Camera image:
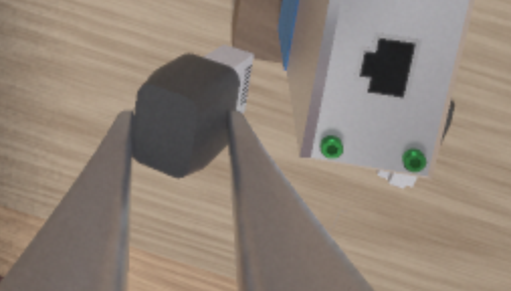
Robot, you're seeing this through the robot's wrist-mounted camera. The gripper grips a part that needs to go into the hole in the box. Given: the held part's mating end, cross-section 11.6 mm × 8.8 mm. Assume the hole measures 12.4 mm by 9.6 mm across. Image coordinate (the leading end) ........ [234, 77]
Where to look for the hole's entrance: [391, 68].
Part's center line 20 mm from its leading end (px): [193, 107]

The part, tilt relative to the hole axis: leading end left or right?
Right

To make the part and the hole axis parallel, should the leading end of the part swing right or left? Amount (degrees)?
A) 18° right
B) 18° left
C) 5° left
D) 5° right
B
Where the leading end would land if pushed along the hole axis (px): [234, 69]

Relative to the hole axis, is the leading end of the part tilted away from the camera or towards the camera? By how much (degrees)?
20° away

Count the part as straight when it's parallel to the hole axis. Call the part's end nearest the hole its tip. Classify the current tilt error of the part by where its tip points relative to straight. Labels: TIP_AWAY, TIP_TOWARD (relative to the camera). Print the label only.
TIP_AWAY

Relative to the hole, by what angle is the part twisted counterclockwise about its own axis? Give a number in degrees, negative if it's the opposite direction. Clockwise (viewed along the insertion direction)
2
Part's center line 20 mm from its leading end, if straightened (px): [236, 142]
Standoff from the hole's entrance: 2.7 mm
